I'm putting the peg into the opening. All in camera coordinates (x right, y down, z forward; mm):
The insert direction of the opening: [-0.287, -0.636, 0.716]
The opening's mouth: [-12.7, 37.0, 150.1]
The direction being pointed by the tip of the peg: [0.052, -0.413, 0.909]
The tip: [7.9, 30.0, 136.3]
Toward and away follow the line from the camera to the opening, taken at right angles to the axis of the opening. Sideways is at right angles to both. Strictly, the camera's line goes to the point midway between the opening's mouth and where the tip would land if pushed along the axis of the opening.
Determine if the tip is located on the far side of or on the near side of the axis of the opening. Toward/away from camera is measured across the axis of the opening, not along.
near side
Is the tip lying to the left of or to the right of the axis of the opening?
right
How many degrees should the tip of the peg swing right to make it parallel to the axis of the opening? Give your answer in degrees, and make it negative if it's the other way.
-15
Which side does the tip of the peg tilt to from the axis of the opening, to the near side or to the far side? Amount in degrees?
far side, 21 deg
